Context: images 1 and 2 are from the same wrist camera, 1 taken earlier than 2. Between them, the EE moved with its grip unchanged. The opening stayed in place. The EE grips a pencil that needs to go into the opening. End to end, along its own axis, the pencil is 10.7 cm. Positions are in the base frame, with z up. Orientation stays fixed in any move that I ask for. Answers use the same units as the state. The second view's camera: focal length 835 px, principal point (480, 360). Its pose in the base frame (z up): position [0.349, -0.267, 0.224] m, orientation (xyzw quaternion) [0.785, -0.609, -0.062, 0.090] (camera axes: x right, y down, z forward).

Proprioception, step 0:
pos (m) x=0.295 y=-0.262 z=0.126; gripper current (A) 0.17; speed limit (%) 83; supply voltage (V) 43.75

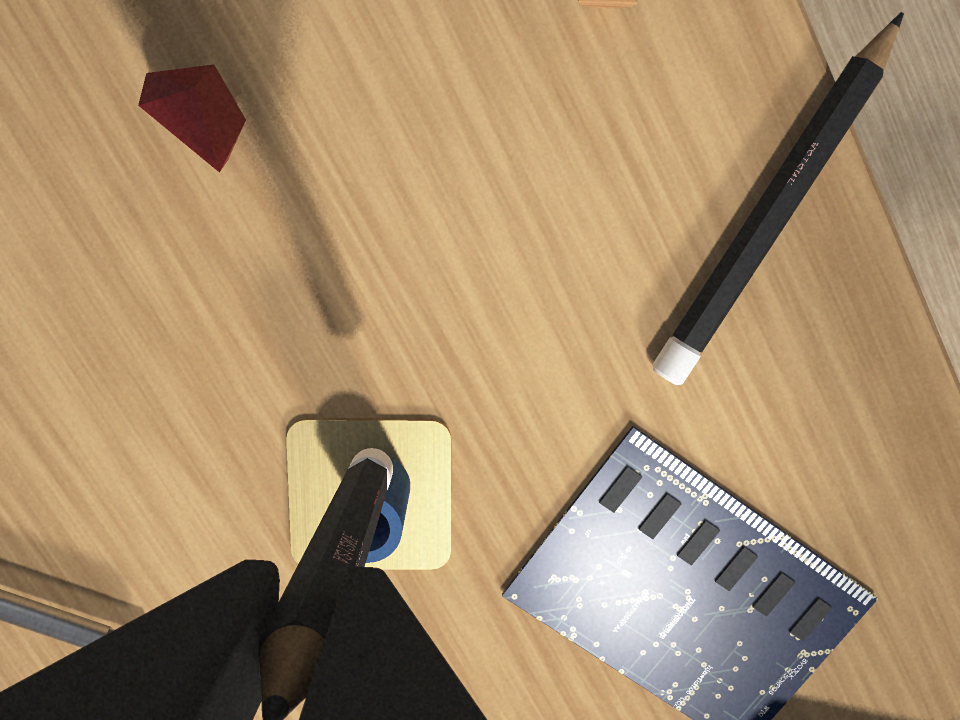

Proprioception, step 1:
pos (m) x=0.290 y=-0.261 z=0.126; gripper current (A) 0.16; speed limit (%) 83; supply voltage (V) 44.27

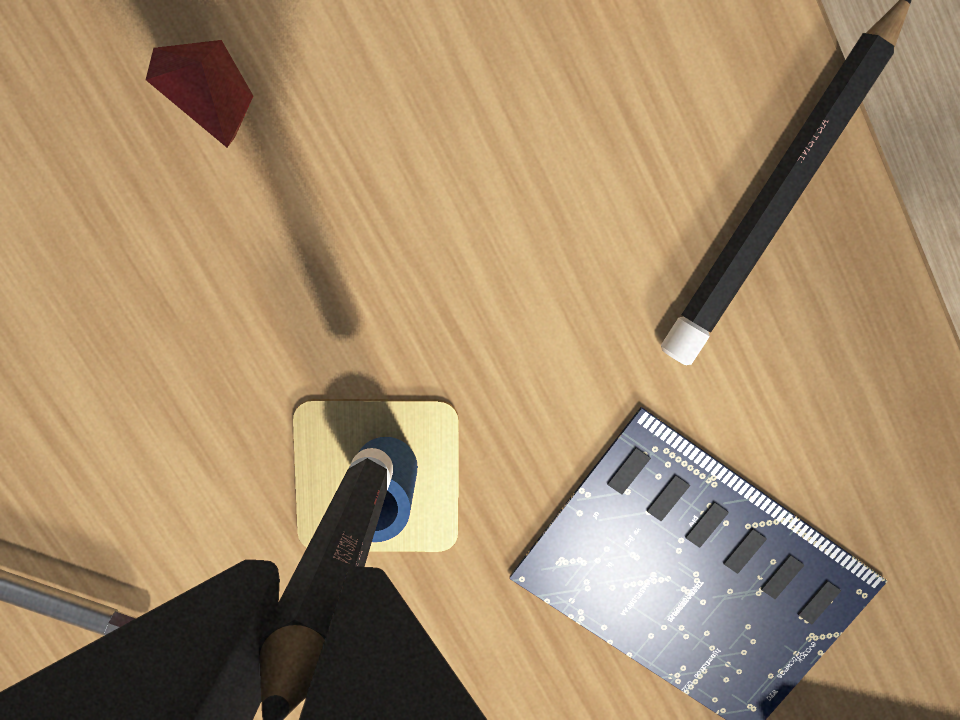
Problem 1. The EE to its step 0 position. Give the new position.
x=0.295 y=-0.262 z=0.126
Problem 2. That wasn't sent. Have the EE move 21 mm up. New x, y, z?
x=0.290 y=-0.261 z=0.147
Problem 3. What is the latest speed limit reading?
83%
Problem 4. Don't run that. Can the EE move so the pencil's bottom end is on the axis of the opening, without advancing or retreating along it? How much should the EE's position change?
x=-0.015 y=-0.002 z=0.000
